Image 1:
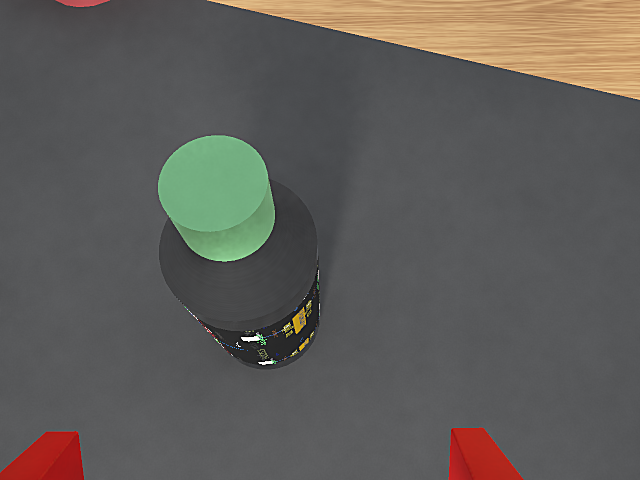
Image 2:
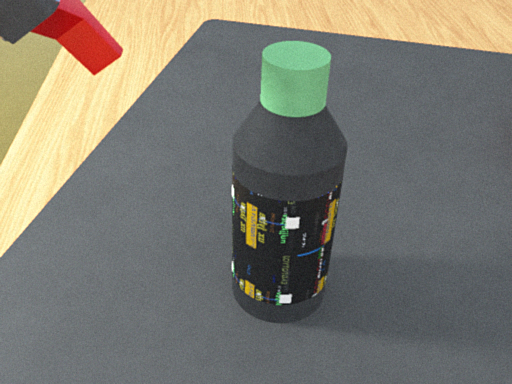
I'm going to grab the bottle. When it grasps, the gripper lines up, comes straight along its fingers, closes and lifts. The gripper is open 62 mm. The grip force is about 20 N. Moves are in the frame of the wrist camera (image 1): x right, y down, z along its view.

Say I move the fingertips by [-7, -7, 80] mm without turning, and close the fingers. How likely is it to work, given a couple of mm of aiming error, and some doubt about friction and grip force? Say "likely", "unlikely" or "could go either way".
unlikely
